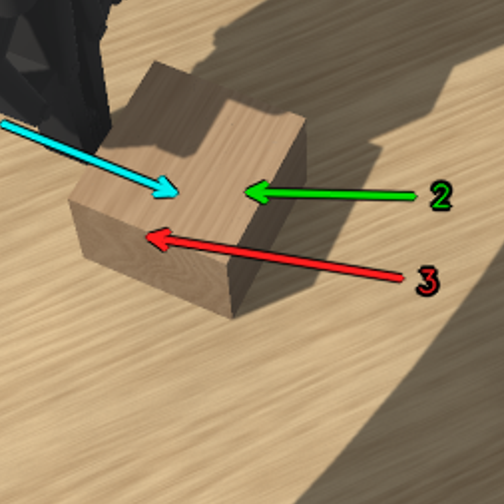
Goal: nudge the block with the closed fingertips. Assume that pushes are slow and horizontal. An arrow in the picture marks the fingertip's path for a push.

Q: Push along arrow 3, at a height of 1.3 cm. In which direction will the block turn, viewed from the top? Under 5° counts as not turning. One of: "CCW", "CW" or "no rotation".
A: CW
